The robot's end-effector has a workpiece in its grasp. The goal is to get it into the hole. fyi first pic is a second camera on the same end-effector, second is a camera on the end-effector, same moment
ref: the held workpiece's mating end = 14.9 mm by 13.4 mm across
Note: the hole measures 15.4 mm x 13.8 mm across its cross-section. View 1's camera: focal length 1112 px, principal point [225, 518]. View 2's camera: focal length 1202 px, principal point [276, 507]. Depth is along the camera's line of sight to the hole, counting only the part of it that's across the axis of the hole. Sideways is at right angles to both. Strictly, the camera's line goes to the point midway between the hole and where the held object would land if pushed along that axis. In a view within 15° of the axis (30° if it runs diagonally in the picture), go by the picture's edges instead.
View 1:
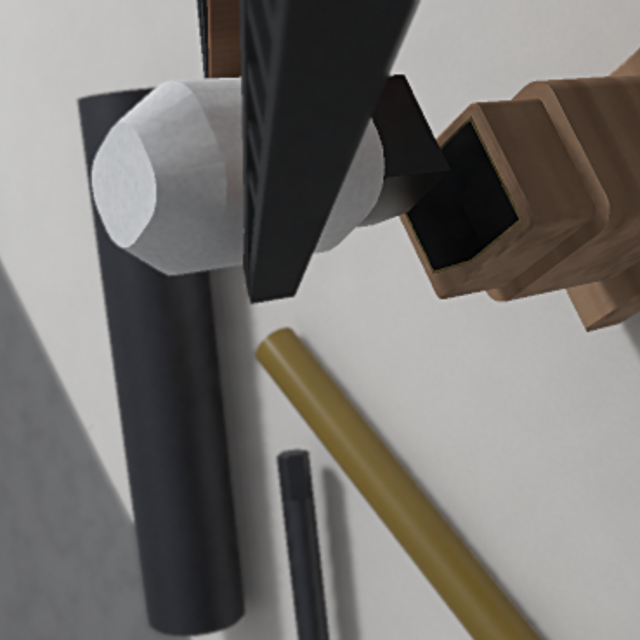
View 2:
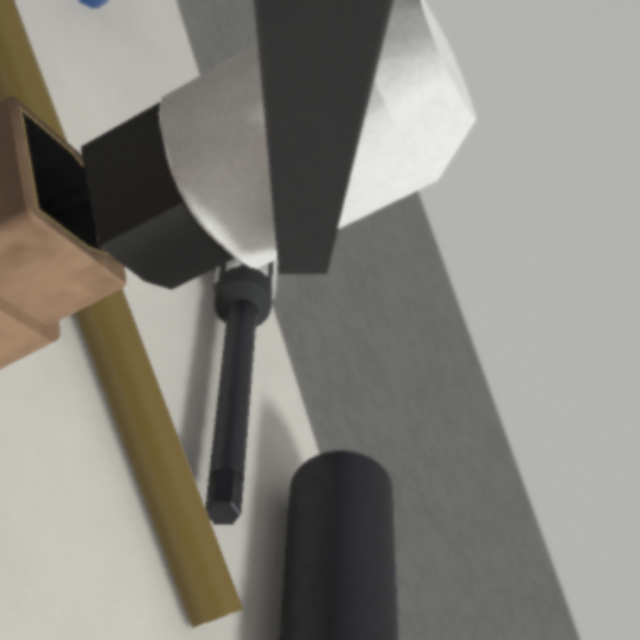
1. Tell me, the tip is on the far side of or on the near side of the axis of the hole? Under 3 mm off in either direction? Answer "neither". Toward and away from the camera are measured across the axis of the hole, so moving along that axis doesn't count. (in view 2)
Near side
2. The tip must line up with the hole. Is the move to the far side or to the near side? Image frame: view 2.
Far side
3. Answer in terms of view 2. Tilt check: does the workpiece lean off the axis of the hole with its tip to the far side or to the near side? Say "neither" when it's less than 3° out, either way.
neither
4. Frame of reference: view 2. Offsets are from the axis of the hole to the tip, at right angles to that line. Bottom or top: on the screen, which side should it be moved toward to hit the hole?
top
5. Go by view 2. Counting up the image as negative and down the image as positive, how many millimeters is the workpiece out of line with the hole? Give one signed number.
+6.3 mm
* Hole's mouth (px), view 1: [455, 205]
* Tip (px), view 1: [393, 159]
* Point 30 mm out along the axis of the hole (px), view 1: [267, 233]
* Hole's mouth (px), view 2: [71, 192]
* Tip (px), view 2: [127, 228]
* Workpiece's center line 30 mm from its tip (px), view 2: [367, 102]
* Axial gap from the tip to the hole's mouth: 5.7 mm
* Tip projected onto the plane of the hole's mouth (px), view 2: [86, 250]
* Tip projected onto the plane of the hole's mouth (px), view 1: [425, 156]
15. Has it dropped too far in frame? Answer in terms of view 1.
No
